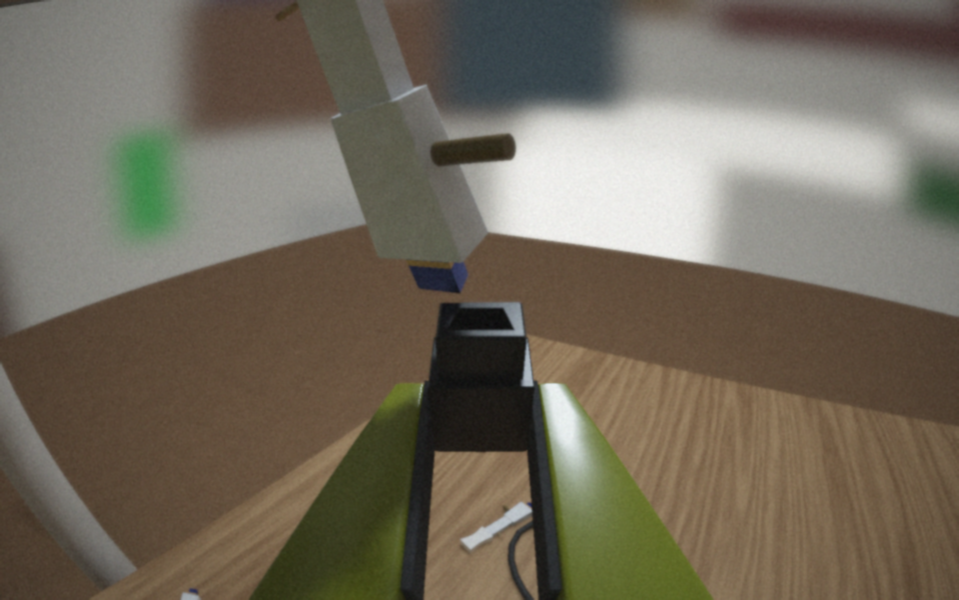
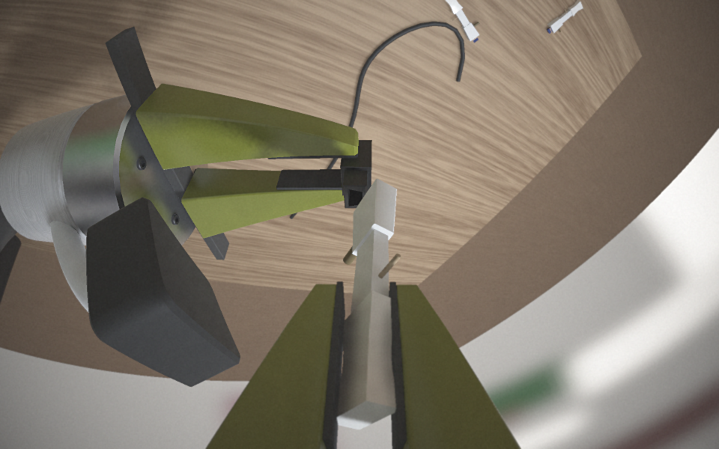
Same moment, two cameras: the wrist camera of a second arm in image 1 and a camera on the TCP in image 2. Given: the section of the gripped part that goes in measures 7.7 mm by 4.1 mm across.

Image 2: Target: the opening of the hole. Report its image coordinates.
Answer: [355, 198]
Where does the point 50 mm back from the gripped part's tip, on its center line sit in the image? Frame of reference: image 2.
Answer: [368, 309]
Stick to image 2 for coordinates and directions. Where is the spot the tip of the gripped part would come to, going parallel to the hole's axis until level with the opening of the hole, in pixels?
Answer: [375, 188]
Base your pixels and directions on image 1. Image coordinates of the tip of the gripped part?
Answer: [446, 283]
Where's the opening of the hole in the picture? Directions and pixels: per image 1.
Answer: [481, 318]
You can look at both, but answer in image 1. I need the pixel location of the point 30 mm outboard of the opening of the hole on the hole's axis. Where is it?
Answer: [481, 88]
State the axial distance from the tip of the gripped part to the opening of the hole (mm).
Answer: 1.2 mm
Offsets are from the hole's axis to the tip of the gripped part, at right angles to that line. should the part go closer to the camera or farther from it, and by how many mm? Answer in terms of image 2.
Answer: farther from the camera, 5.3 mm
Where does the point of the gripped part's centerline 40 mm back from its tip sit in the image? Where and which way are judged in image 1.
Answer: [342, 10]
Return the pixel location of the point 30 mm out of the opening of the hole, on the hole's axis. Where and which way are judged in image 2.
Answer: [350, 273]
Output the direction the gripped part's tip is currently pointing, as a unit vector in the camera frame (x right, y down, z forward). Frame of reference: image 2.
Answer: [0.06, -0.58, 0.81]
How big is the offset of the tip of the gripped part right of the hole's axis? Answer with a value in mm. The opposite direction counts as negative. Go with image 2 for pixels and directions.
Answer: 6.6
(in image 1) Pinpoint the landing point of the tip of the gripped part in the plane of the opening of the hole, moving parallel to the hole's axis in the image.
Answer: [446, 290]
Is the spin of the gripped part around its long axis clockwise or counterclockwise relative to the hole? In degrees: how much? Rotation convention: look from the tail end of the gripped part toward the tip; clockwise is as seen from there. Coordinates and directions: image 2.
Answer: clockwise, 29 deg
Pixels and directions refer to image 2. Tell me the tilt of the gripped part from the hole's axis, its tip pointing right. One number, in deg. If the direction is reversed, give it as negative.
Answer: 2
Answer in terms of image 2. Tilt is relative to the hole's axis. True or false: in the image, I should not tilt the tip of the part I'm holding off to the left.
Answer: False
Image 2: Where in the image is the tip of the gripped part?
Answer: [375, 190]
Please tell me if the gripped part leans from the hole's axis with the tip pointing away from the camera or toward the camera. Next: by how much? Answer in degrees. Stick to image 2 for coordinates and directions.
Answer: away, 16 deg
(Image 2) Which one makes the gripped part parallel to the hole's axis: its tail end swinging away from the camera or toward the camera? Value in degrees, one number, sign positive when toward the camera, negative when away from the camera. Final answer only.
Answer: -16
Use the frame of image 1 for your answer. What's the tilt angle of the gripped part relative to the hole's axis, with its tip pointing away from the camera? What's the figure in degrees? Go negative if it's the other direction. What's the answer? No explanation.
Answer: 1
